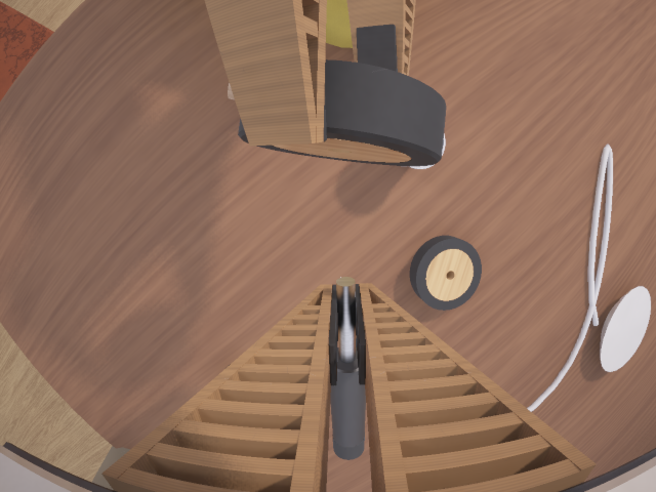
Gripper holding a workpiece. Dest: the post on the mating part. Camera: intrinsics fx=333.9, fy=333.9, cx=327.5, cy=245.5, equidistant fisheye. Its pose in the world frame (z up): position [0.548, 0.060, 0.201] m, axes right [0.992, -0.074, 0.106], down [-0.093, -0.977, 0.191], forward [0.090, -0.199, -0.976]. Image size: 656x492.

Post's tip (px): (345, 281)
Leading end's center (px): (339, 150)
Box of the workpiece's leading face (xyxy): [238, 129, 440, 166]
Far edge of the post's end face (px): (345, 276)
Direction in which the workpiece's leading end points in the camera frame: [-0.12, 0.98, 0.16]
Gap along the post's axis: 36.2 mm
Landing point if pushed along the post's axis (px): (343, 282)
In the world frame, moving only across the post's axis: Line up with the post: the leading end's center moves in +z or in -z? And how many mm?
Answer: -z, 0.5 mm
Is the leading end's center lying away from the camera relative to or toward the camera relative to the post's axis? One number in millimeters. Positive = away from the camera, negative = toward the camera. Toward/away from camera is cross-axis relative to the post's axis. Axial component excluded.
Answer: -0.6
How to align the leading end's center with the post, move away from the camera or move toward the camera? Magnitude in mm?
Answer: Away, 0.6 mm
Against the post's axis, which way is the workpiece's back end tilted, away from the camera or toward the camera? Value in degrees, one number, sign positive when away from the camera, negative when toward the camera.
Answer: 15
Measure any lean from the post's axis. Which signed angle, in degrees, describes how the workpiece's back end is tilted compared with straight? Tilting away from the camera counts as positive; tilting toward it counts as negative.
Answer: +15°
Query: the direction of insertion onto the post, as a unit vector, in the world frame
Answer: [0.00, -0.98, -0.22]
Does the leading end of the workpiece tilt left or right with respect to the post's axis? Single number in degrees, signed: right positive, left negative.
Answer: -9
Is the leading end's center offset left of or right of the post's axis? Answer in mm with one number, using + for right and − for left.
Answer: -0.5
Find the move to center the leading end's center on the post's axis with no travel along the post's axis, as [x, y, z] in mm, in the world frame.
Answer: [0.6, 0.1, -0.5]
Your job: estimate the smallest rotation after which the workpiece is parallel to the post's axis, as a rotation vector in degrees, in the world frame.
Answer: [13, -3, 11]
